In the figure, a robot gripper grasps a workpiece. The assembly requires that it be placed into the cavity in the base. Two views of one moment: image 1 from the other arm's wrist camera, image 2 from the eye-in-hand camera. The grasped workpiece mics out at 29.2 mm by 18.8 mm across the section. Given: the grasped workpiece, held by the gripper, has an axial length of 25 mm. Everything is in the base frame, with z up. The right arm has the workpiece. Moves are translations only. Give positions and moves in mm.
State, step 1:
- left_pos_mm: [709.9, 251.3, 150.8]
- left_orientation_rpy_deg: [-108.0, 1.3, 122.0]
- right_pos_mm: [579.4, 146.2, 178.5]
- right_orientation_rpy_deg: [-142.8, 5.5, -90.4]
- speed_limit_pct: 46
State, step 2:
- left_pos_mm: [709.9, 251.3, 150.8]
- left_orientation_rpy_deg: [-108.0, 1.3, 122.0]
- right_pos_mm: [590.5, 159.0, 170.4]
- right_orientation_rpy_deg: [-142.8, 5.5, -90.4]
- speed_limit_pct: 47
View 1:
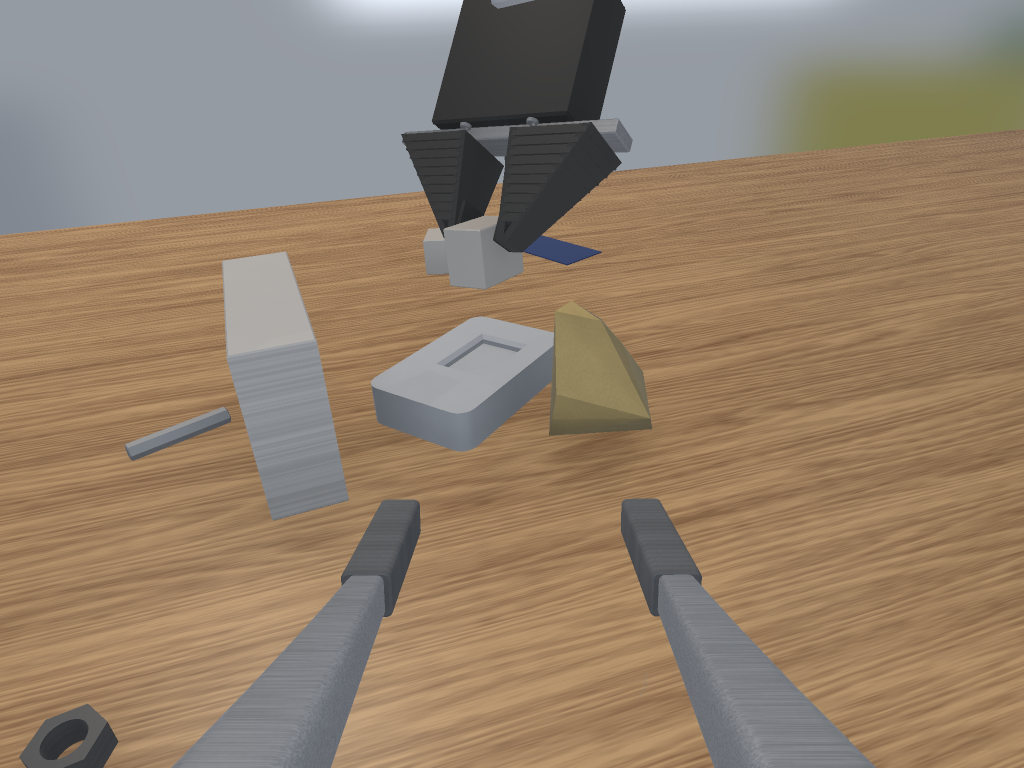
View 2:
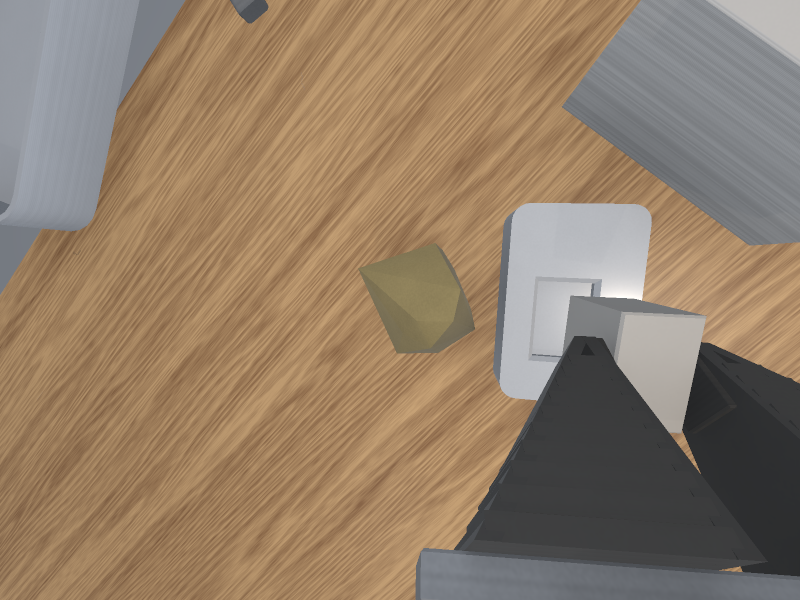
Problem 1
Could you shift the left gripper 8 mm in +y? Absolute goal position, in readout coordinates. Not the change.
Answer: [709.9, 259.3, 150.8]
